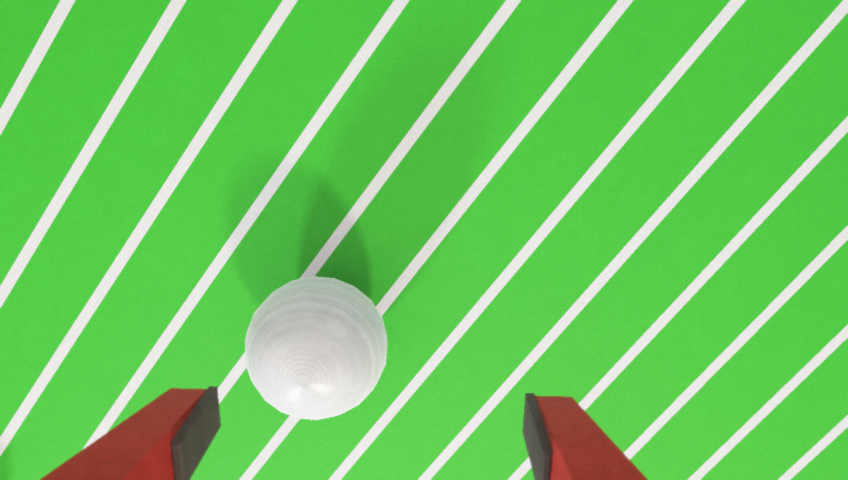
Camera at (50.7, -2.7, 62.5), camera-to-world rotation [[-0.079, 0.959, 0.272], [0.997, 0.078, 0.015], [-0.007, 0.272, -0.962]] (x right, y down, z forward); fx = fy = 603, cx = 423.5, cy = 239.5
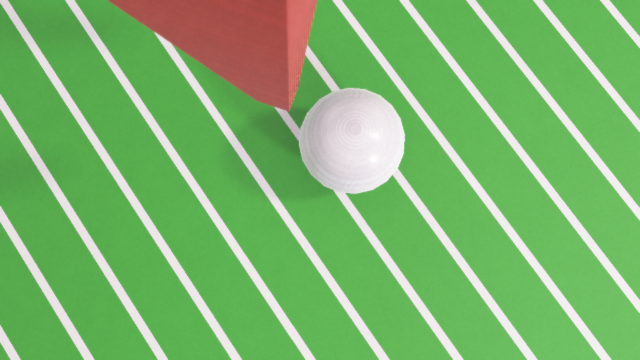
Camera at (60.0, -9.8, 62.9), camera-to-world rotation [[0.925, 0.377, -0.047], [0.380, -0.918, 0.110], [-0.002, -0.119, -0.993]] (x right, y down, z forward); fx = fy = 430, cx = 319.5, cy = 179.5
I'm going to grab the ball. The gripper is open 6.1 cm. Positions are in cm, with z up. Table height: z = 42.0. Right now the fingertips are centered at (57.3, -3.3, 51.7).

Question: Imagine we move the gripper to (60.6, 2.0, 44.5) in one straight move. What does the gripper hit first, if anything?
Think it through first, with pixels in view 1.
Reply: Path of the gripper's tip: (371, 409) to (545, 389)
Height above the table: 9.7 cm to 2.5 cm
Nothing is in the way.
Answer: Nothing
